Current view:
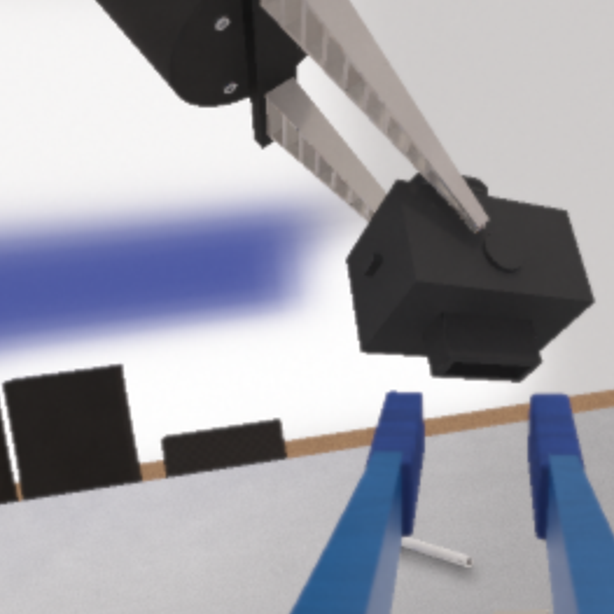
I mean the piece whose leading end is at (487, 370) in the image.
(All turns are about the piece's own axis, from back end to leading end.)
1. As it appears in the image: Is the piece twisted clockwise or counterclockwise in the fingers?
Clockwise
